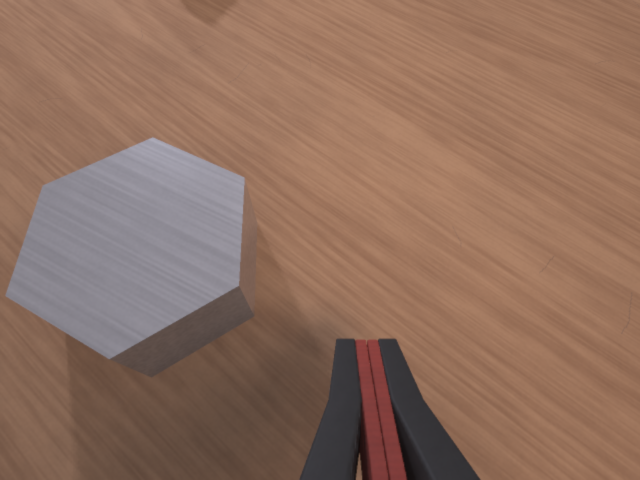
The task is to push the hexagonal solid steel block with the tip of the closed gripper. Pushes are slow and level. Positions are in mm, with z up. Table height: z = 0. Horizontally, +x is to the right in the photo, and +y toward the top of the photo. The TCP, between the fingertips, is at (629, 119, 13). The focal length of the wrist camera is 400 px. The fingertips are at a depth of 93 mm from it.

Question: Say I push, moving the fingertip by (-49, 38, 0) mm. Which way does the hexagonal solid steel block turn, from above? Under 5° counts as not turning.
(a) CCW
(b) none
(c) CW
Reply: a

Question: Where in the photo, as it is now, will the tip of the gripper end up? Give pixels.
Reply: (182, 224)

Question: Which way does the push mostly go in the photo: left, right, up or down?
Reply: left

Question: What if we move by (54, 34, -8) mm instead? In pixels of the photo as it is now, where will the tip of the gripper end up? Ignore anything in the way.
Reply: (542, 250)

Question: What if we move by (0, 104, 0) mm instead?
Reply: (349, 62)
